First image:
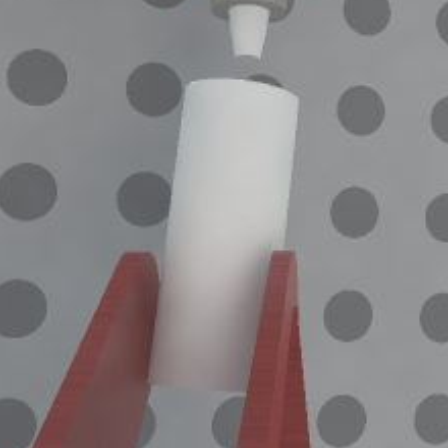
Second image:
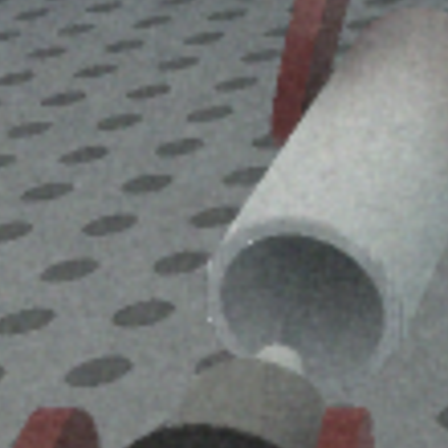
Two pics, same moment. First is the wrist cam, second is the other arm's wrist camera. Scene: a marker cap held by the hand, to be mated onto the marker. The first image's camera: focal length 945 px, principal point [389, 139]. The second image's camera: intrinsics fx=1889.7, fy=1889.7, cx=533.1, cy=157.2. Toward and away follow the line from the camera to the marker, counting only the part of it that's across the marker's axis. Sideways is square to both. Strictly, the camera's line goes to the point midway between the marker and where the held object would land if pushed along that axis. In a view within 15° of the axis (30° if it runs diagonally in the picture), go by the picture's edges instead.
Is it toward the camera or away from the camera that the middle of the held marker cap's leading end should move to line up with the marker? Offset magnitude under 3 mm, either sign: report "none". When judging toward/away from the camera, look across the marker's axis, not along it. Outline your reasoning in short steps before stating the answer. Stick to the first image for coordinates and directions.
The first image: leading end at [242, 93], marker at [247, 58]
The second image: leading end at [302, 308], marker at [279, 365]
Let g be the gap along the axis, d the offset away from the first image's camera, and s the offset to the right in the first image
s ≈ -0.5 mm
In the first image it looks 5.3 mm out along the axis: 0.96 g + 0.29 d = 5.3
In the second image it looks 4.9 mm out along the axis: 0.6 g - 0.76 d - 0.24 s = 4.9
Solving: g = 6.0 mm, d = -1.6 mm
Answer: none

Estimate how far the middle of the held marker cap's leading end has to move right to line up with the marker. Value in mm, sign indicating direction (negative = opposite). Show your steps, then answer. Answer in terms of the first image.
Leading end at [242, 93], marker at [247, 58]
Gap along the axis ≈ 6.0 mm
Pushed straight on, it lands at [244, 55]
Its miss has a component of 3.6 px left
Scale that way ≈ 6.63 px/mm
Offset = 3.6 / 6.63 = 0.5 mm
Answer: 0.5

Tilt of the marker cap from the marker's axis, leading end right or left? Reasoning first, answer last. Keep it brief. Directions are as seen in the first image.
Leading end at [242, 93]
30 mm back along its center line: [219, 294]
If it were straight, that would be at [237, 295]
The difference has a component of 17.7 px left
At about 7.04 px/mm, that's 17.7 / 7.04 = 2.5 mm
Its tail end leans asin(2.5 / 30) = 5° that way, so its leading end points right
Answer: right
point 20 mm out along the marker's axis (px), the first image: [243, 187]
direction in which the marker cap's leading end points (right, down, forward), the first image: [0.08, -0.97, 0.21]
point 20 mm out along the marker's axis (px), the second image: [329, 236]
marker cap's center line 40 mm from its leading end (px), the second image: [419, 97]
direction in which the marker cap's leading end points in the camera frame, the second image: [-0.19, 0.46, -0.87]
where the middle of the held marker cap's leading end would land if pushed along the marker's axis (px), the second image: [286, 350]

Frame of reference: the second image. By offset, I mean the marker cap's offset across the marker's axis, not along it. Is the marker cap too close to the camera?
Yes.
